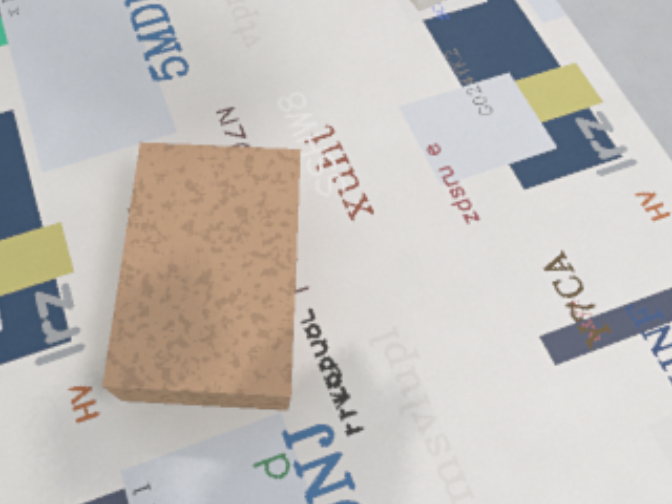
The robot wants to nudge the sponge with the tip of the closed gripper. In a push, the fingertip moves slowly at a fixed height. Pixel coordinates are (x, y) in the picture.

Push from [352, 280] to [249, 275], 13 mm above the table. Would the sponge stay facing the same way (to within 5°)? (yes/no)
yes
